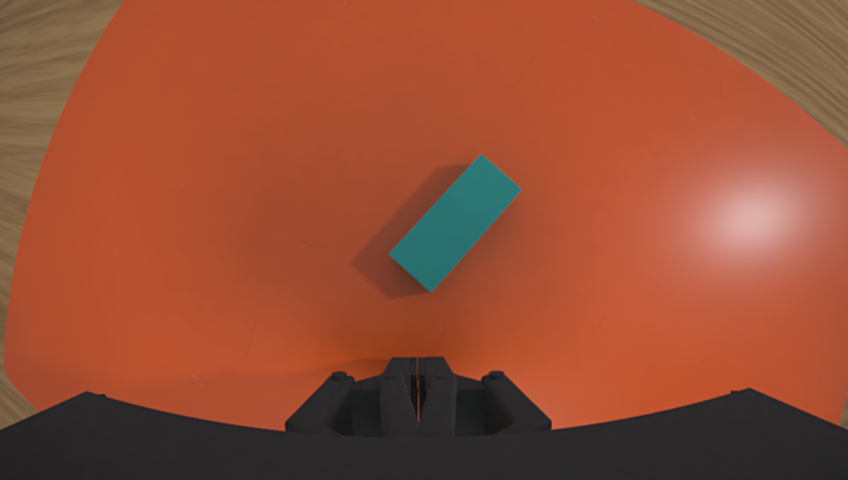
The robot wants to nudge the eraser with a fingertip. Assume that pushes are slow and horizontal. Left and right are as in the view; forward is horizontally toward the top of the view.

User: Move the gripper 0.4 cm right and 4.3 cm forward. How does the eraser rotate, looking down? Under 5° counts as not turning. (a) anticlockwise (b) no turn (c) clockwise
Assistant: c
